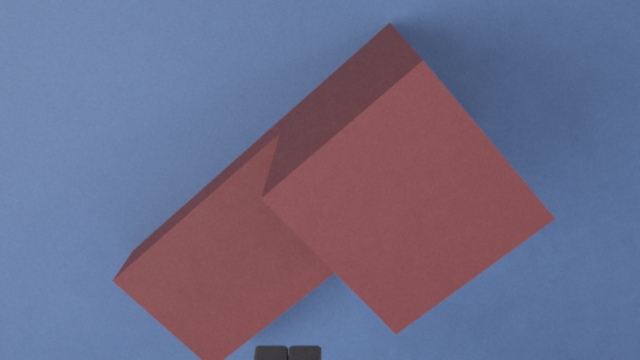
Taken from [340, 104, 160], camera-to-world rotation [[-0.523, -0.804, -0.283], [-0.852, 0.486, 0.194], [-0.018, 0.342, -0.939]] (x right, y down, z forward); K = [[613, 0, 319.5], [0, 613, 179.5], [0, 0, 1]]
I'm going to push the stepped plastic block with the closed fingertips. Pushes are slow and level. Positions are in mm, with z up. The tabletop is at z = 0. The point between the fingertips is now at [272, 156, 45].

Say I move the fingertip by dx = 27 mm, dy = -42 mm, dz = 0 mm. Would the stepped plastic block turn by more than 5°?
Yes
